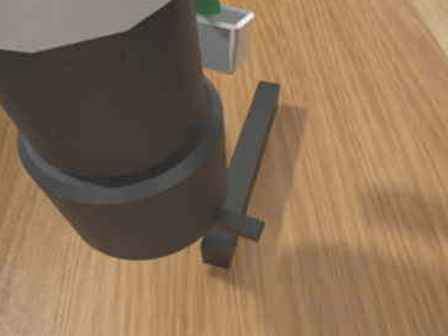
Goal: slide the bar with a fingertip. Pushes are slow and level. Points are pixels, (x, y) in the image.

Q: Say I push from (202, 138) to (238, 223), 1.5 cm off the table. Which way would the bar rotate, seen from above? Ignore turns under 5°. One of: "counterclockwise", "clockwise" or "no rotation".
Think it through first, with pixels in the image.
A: In the image, it goes mostly down.
The center of mass is at (246, 163).
The push's line passes left of the center of mass.
Pushing down, left of the center of mass, turns it counterclockwise.
Answer: counterclockwise
